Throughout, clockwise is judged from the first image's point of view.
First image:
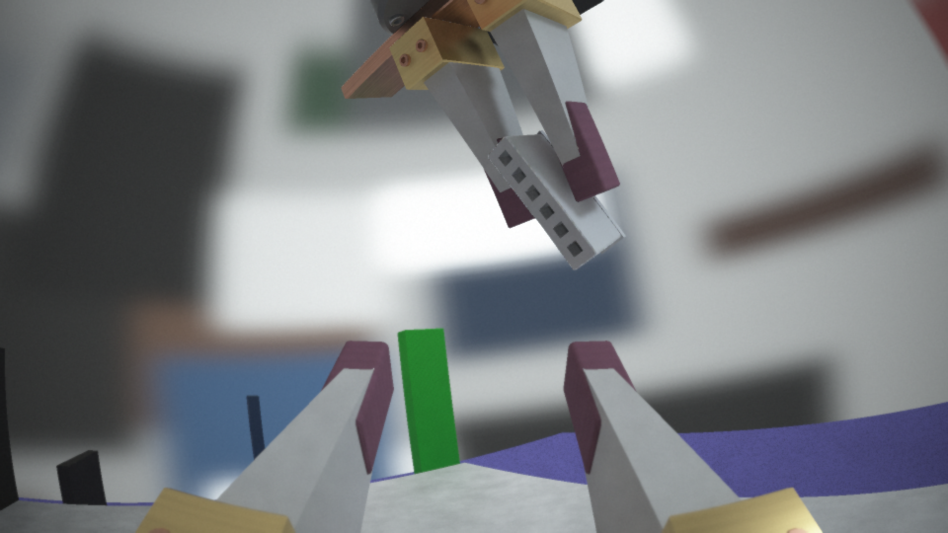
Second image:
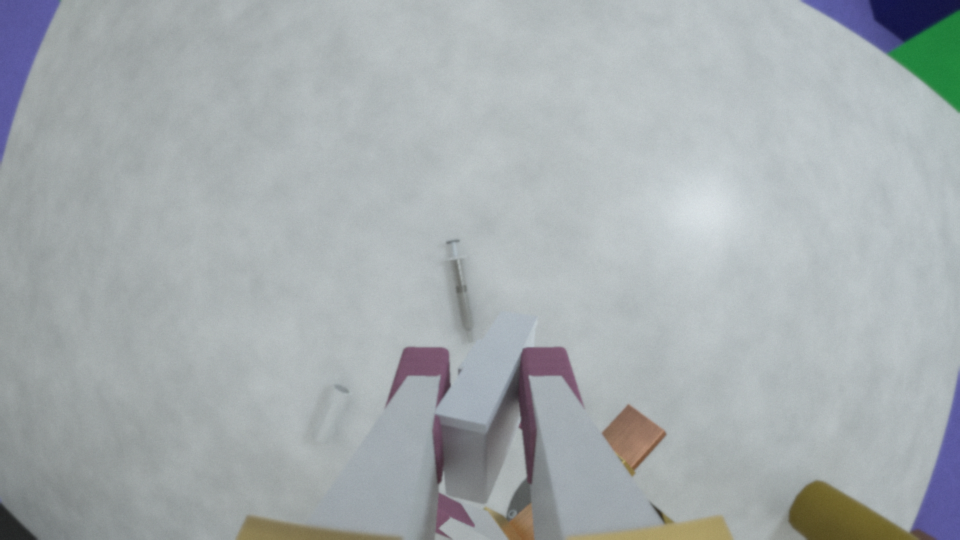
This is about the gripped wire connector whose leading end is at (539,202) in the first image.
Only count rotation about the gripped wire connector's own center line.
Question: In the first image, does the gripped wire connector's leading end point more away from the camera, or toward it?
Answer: Toward
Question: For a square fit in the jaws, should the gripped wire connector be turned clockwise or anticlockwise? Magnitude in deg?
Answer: 18° clockwise
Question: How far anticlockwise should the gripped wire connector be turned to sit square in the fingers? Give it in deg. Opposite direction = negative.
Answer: -18
